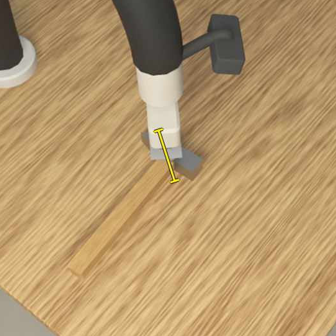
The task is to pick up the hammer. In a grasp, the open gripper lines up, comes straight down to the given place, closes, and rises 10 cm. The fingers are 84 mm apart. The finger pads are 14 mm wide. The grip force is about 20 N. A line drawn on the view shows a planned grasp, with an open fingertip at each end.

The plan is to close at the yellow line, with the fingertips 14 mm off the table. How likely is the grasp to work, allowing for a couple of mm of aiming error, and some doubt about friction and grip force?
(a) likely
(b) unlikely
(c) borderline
b
